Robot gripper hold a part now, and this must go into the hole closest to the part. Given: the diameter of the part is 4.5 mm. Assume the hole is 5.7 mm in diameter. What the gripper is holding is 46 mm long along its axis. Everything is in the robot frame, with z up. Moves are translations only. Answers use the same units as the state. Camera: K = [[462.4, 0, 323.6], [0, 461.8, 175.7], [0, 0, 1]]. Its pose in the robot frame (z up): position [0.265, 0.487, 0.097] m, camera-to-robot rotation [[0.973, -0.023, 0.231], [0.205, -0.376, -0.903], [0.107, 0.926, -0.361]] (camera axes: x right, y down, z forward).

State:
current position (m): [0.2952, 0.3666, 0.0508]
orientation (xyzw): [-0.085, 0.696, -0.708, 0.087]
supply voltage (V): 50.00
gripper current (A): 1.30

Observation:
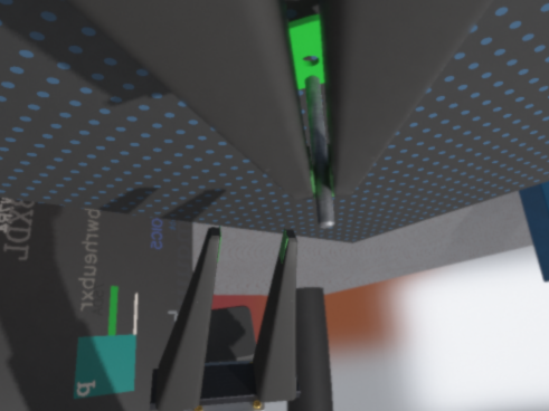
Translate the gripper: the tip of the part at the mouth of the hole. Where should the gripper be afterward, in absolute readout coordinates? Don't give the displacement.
[0.2953, 0.3666, 0.0447]
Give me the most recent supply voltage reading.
50.00 V
